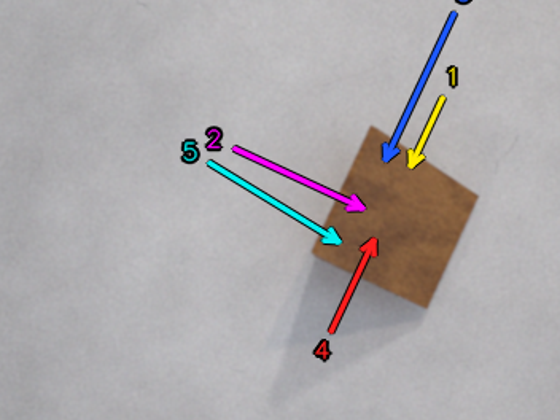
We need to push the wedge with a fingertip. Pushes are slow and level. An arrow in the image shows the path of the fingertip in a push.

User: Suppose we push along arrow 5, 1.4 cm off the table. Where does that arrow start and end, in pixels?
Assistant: From [209, 163] to [338, 241]

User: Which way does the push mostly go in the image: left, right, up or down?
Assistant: right

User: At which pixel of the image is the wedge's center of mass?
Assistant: [383, 217]

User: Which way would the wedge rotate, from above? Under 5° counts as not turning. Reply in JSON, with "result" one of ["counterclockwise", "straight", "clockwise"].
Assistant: {"result": "counterclockwise"}
